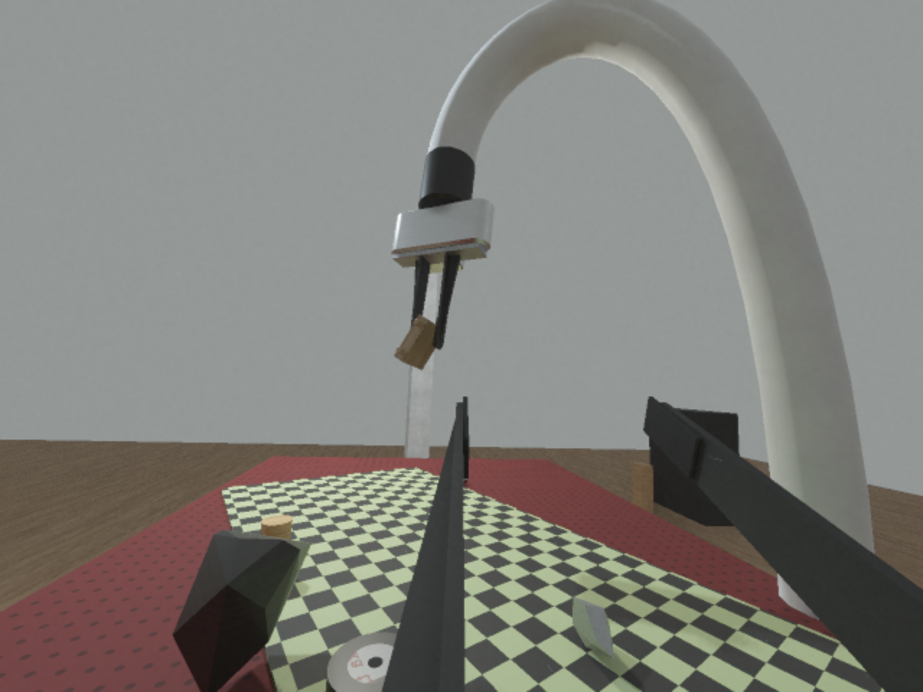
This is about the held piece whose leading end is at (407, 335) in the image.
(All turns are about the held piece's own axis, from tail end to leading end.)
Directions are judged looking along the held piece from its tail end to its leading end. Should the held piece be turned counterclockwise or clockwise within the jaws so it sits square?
Clockwise

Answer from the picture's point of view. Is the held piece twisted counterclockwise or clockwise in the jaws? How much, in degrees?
28° clockwise

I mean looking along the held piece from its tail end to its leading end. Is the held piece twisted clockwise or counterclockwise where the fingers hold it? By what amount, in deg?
28° counterclockwise
